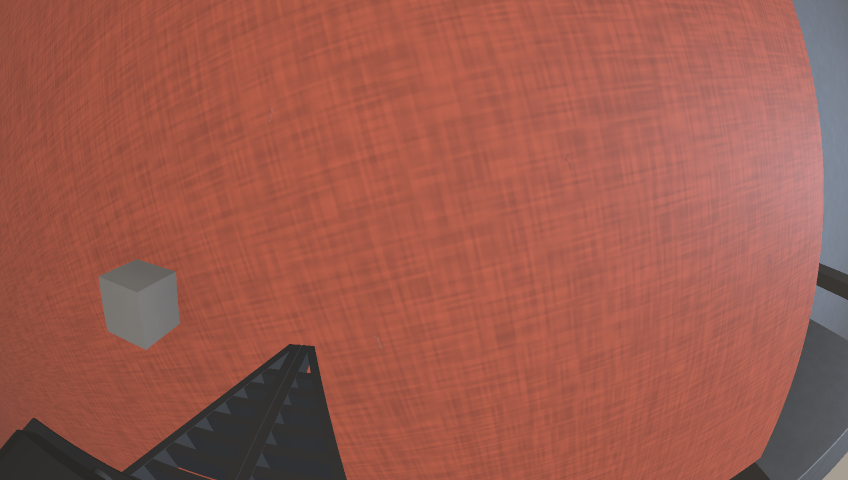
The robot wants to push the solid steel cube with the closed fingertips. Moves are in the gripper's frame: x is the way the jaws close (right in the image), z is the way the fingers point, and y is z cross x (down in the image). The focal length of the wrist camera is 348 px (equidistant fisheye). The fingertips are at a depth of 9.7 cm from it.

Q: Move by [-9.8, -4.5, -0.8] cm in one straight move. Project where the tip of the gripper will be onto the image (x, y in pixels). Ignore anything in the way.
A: [51, 219]

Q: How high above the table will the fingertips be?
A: 2.2 cm

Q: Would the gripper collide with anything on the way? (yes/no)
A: yes

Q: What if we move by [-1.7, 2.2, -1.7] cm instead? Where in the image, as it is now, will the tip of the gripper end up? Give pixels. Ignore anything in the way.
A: [253, 429]

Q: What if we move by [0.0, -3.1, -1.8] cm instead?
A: [256, 285]

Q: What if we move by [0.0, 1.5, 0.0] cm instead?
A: [311, 386]

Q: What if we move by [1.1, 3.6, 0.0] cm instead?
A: [352, 429]
